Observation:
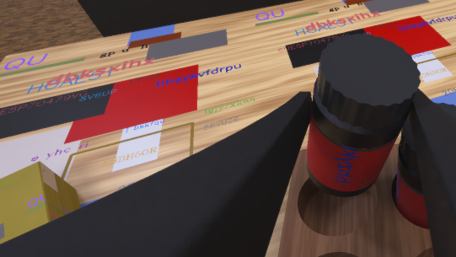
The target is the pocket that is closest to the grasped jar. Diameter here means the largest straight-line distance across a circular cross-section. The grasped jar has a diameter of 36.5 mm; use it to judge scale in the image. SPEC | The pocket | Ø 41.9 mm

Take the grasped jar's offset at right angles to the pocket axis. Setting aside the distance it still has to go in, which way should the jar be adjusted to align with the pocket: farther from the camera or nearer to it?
Nearer
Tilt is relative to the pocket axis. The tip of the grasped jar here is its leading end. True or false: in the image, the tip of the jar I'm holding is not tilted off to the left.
False
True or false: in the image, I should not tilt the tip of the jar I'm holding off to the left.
True
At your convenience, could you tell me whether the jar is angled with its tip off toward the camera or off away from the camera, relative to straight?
Away
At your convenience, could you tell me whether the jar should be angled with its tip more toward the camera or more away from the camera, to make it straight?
Toward
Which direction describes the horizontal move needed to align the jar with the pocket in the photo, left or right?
Left
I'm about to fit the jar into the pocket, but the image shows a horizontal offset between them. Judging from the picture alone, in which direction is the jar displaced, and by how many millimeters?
Right, 5.5 mm.
